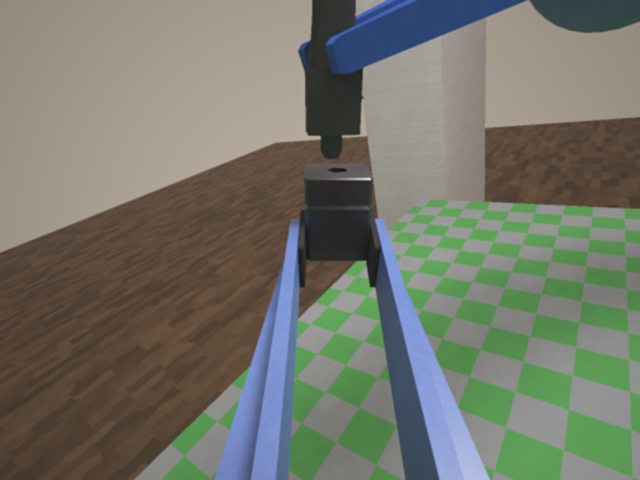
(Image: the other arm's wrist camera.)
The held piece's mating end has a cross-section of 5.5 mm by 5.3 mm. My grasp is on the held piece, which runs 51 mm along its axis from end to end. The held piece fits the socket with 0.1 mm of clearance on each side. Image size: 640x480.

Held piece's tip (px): (331, 157)
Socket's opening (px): (337, 170)
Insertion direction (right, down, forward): [0.00, 0.91, 0.42]
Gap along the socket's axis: 4.1 mm
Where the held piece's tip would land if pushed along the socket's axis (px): (331, 173)
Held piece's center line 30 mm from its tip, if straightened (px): (333, 20)
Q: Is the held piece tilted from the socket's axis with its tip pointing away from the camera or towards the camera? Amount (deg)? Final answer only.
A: 0°
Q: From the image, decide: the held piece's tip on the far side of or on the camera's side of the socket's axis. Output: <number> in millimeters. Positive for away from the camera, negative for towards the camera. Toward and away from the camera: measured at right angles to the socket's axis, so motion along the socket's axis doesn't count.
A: -3.9
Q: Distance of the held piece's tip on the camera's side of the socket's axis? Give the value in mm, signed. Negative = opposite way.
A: +3.9
